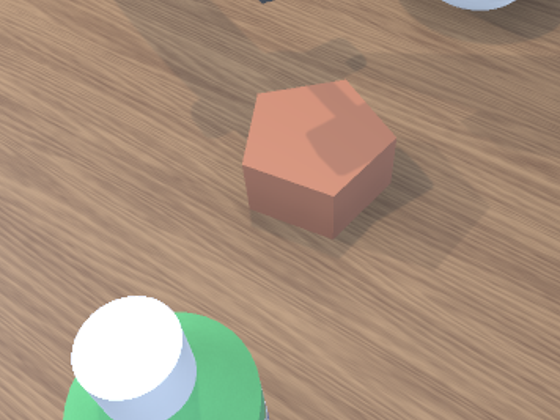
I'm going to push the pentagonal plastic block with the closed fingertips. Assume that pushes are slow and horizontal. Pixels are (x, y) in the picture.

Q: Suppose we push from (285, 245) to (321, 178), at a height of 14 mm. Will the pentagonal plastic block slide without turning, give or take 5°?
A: No
